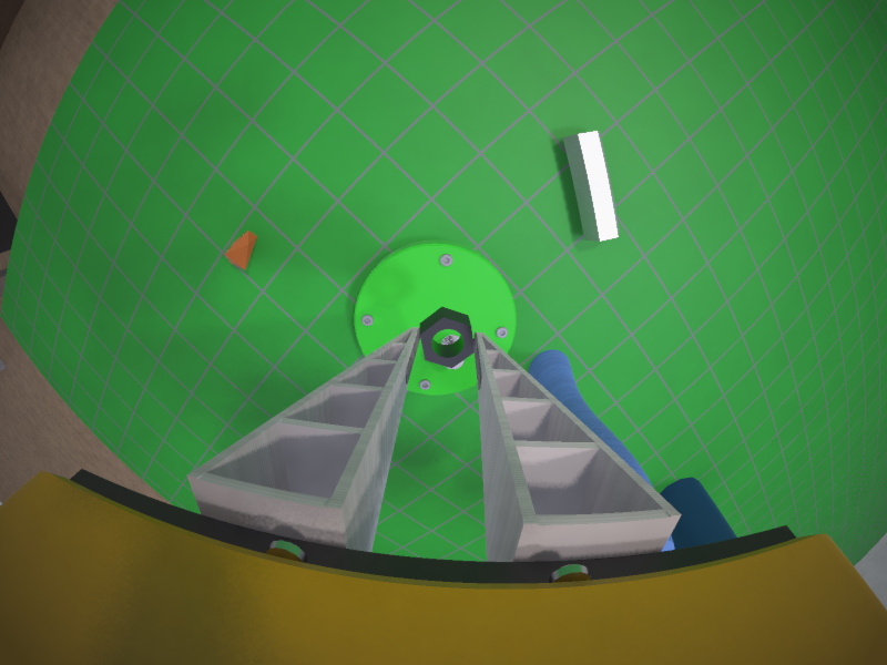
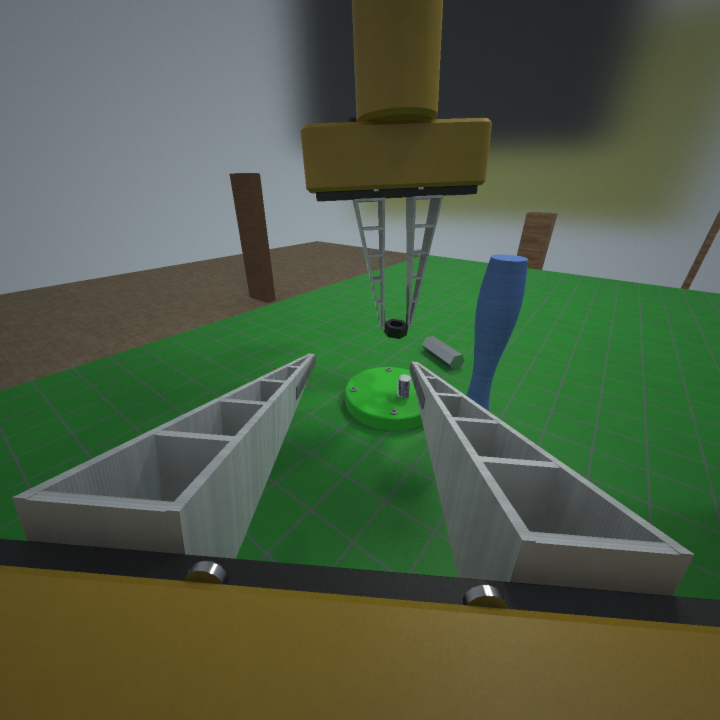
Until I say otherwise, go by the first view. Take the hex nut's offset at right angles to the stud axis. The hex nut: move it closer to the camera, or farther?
Farther

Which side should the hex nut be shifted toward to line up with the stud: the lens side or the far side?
the far side

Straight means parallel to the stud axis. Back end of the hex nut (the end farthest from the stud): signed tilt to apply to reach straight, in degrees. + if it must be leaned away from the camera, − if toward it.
-5°

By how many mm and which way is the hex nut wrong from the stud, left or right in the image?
2.5 mm left
